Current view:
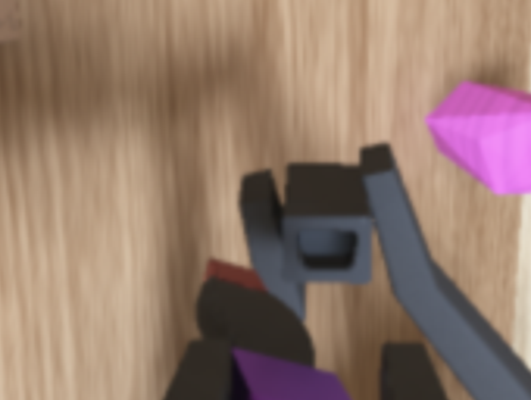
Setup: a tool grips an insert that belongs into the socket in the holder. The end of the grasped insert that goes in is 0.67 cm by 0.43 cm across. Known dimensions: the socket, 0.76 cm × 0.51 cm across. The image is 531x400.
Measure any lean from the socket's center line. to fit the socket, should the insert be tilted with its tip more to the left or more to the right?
right
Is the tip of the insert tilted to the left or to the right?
The tip is tilted to the left.
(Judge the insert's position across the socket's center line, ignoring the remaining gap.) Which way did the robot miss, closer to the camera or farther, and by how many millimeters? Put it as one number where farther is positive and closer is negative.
+4.1 mm
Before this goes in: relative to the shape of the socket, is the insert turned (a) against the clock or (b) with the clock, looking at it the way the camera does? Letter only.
b
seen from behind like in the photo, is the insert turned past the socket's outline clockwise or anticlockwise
clockwise
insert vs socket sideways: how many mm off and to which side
12.6 mm, left
